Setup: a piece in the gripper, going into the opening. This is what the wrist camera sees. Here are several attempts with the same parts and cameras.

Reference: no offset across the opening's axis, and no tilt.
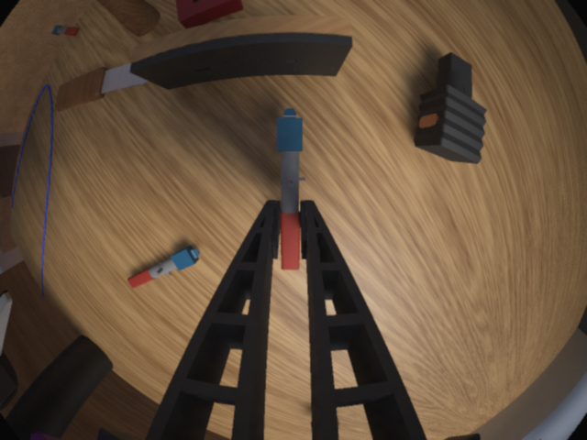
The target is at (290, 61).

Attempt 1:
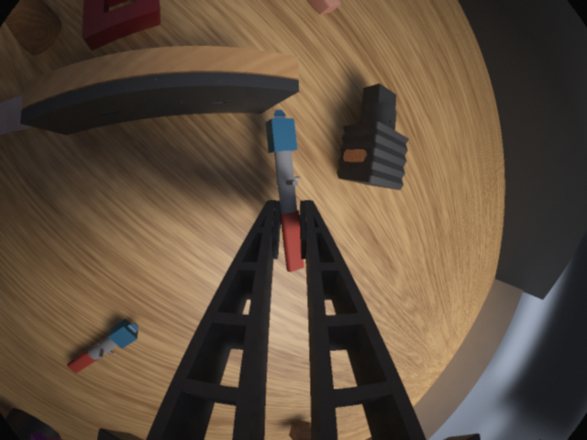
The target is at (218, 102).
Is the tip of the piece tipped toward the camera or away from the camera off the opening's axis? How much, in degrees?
Away, 2°
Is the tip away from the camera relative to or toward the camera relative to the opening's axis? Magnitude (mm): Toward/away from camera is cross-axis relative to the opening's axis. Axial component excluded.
Away, 13.9 mm

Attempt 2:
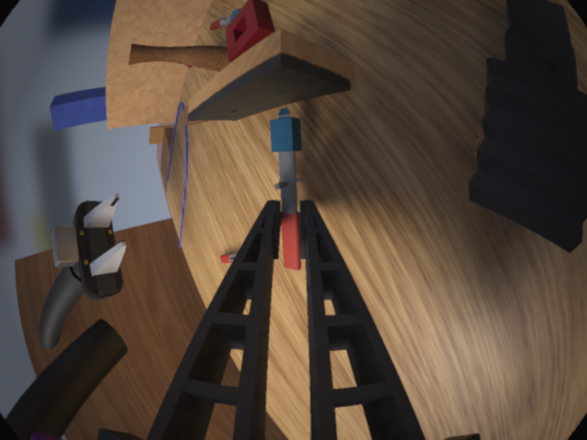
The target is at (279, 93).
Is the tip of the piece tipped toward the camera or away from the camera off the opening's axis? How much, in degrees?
Toward, 1°
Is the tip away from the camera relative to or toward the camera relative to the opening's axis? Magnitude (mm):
Away, 1.0 mm

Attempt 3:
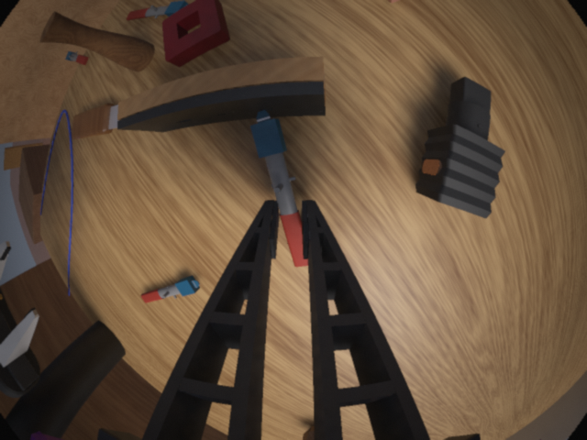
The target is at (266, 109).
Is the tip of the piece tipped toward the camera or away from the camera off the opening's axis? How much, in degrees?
Toward, 4°
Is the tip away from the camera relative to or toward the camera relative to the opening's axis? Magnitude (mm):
Away, 0.6 mm

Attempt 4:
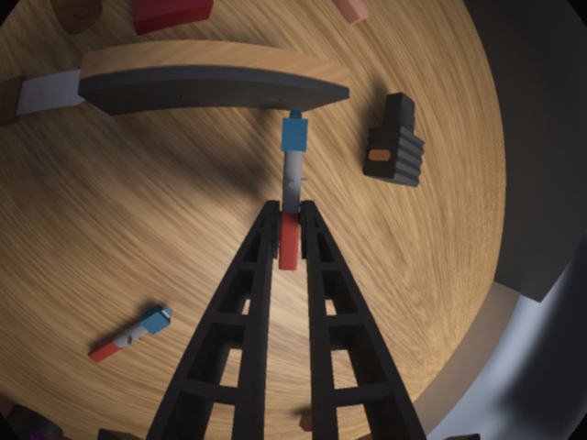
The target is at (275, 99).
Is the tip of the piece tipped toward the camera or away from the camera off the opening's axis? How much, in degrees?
Away, 1°
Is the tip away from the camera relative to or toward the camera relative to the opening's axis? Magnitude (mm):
Away, 5.4 mm
